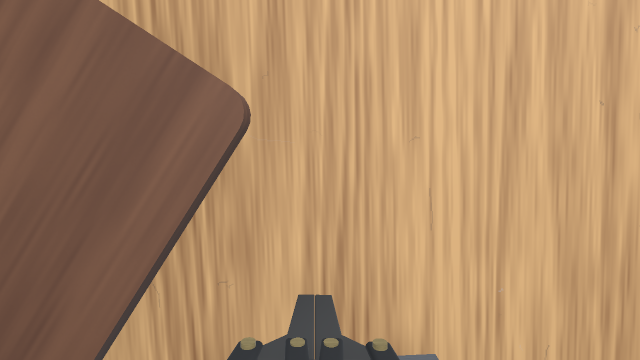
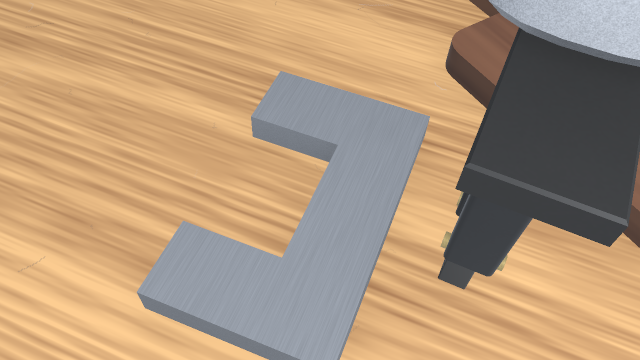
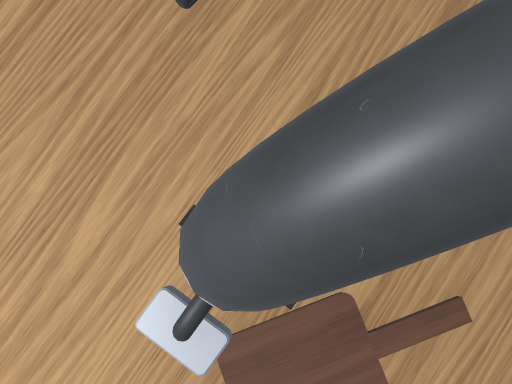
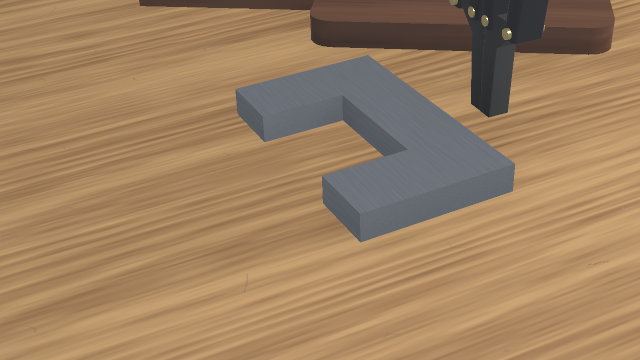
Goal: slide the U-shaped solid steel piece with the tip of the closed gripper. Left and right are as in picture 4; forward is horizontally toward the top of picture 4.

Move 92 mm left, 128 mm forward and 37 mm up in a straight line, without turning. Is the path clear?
Yes.
